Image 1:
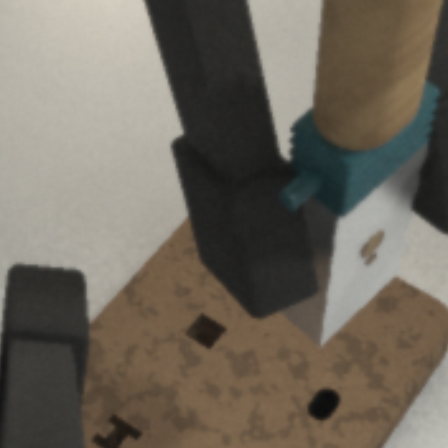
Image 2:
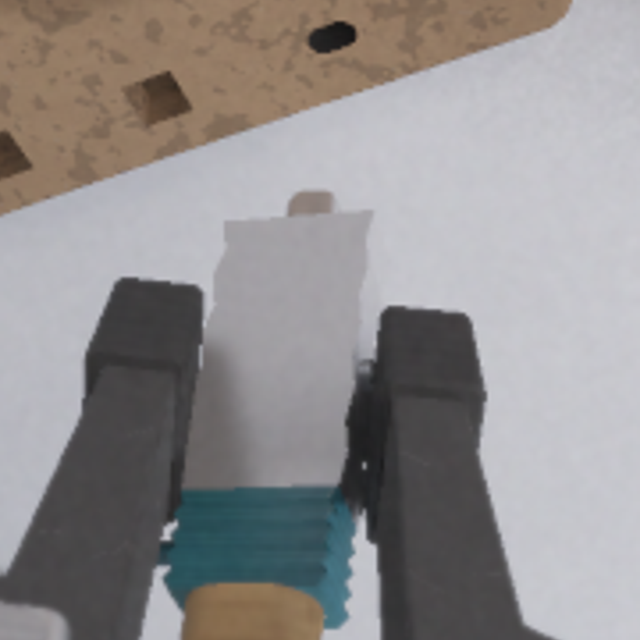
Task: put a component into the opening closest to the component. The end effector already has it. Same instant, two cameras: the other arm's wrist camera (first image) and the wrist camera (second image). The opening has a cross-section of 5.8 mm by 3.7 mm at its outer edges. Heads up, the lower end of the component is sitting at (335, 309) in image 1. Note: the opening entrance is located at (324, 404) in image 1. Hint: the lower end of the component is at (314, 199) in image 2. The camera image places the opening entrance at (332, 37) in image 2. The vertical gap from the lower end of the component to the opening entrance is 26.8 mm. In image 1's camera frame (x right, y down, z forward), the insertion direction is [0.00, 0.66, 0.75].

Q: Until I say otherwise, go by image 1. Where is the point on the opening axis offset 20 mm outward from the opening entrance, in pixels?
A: (339, 329)
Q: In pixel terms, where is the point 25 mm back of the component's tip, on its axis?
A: (350, 210)
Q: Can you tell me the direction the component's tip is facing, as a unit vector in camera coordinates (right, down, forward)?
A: [0.05, 0.55, 0.83]
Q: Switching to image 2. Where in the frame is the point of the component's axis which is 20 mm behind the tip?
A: (290, 359)
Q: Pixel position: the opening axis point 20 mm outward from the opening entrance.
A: (333, 152)
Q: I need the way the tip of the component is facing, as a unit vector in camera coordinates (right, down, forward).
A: [0.04, -0.71, 0.70]
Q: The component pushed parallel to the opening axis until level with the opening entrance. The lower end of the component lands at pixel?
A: (314, 40)
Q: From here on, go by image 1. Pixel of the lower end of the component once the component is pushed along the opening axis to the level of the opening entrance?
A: (314, 412)
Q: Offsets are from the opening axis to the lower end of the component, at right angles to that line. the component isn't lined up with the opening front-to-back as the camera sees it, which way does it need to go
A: back, away from the camera
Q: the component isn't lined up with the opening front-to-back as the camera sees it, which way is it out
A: forward, toward the camera
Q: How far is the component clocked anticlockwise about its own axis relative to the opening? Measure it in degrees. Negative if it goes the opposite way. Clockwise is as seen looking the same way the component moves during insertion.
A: -10
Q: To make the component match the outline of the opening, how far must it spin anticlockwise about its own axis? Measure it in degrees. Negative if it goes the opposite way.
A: 10
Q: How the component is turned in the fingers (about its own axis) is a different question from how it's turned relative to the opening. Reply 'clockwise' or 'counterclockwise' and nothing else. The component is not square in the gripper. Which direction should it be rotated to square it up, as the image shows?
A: clockwise
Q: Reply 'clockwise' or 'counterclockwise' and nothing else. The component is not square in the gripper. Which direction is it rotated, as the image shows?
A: counterclockwise
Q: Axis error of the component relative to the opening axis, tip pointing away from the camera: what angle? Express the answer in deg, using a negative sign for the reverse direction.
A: 8
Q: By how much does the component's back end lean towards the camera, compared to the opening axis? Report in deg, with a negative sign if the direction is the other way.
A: 8
